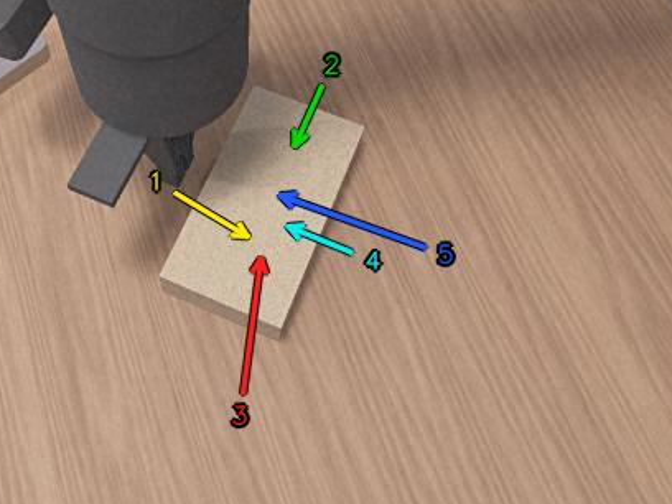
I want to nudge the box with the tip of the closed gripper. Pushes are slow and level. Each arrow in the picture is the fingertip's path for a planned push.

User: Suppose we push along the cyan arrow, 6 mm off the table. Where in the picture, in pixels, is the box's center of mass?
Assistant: [265, 207]

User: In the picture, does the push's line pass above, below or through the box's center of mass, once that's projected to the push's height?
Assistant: Through it

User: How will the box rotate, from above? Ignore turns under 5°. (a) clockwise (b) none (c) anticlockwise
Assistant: b
